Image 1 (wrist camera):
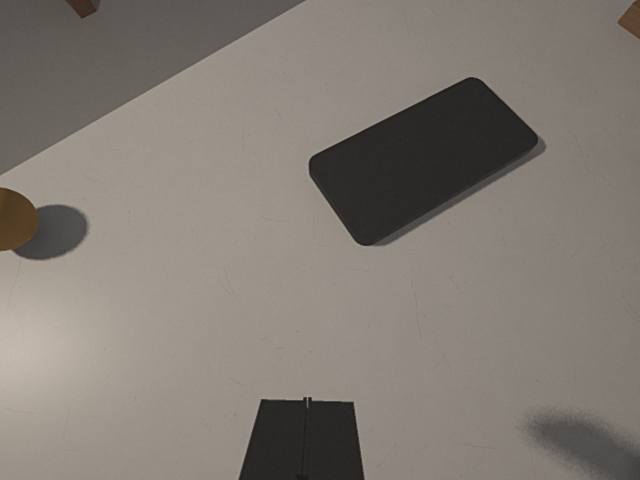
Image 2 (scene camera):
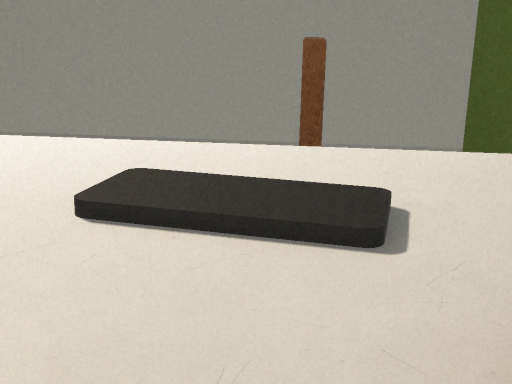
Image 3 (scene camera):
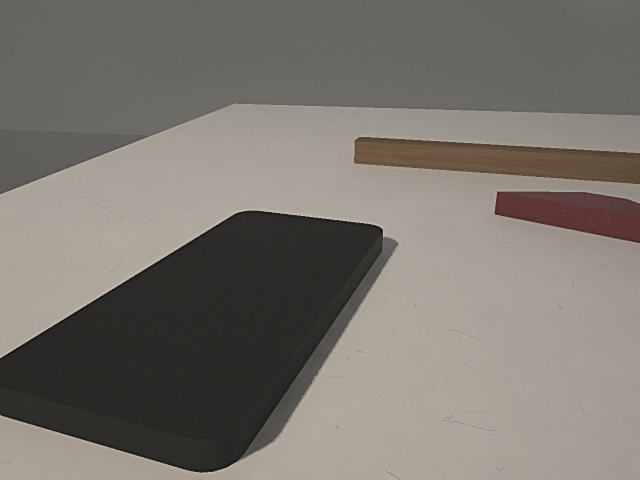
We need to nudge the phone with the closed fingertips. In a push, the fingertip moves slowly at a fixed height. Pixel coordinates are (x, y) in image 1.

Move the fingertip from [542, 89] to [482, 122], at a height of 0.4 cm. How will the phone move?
It slides along with almost no turn.
